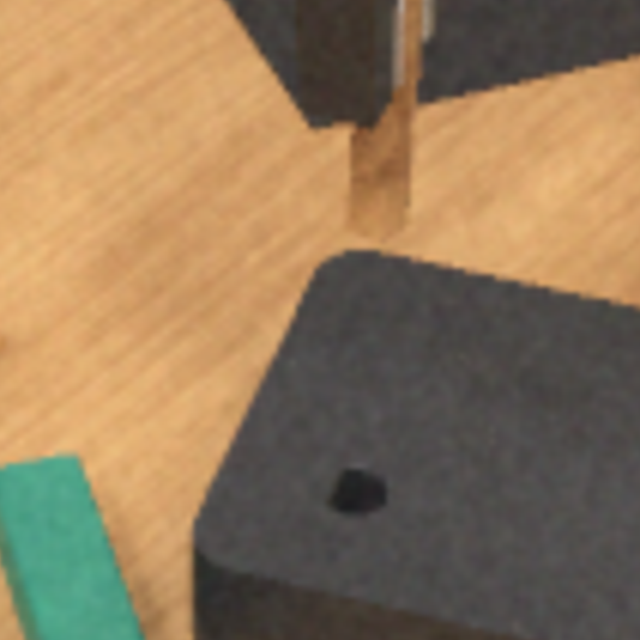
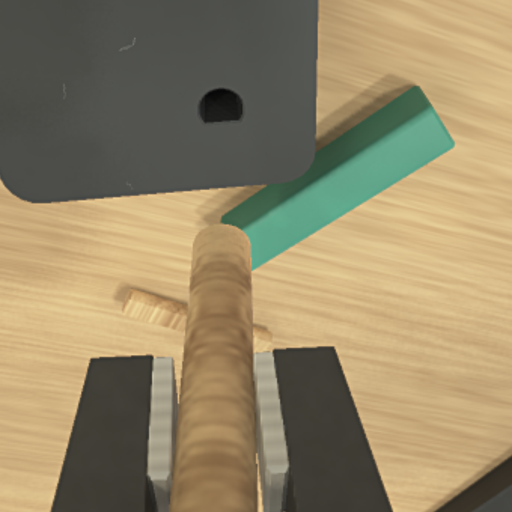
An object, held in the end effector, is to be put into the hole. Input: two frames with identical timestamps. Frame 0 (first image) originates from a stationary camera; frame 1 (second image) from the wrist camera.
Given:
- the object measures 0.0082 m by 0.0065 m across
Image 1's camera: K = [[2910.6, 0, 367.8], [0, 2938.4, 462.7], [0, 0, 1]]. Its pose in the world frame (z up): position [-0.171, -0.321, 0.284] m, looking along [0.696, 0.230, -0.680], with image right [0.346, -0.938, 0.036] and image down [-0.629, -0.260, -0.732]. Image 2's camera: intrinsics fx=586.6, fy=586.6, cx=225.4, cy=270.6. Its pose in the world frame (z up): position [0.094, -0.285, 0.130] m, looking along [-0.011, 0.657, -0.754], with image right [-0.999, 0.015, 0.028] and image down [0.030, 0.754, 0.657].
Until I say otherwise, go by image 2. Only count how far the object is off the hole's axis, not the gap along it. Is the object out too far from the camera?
No
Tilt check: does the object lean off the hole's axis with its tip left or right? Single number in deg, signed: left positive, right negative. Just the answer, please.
-2
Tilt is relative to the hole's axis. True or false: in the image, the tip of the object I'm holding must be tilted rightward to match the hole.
False
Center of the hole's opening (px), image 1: (354, 489)
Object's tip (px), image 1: (374, 221)
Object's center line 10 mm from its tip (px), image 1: (378, 152)
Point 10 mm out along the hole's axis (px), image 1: (357, 433)
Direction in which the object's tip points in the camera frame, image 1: [-0.05, 0.76, 0.65]
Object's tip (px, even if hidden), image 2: (221, 245)
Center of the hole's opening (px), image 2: (221, 110)
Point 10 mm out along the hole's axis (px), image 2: (222, 134)
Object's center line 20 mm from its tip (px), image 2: (218, 351)
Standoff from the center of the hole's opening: 44.0 mm
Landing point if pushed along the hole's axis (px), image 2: (216, 107)
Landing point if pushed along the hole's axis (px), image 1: (361, 487)
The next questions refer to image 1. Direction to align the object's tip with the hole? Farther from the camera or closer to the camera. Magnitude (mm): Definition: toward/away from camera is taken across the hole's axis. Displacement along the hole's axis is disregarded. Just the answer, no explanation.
0.6 mm closer
